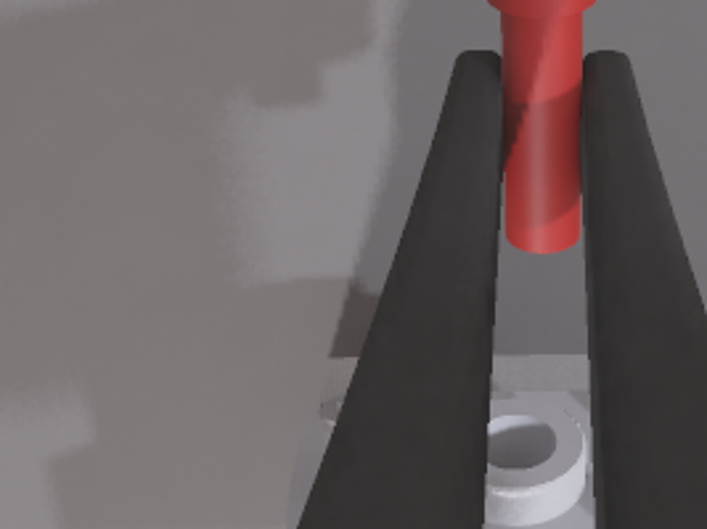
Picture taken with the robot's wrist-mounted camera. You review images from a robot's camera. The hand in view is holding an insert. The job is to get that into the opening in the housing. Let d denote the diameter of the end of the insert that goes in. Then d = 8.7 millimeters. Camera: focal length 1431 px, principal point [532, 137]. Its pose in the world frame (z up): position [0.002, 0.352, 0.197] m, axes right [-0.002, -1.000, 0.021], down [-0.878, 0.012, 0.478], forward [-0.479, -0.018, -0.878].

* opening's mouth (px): [515, 441]
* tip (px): [542, 232]
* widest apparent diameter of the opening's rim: 83 px
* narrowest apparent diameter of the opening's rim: 55 px
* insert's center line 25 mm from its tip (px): [541, 35]
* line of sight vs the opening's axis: 49°
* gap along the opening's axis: 32.8 mm
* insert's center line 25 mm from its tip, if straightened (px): [543, 35]
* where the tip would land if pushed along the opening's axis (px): [542, 452]
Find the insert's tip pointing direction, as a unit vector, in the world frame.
[-1.00, -0.01, 0.00]
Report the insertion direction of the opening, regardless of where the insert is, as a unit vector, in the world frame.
[-1.00, 0.00, 0.00]
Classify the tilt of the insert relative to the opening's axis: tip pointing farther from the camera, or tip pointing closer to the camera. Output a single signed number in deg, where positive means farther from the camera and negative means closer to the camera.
0
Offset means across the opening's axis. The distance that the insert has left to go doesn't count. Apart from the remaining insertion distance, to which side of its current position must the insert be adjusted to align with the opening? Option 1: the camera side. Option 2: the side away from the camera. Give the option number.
2
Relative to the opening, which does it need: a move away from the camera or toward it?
away
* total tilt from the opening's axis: 0°
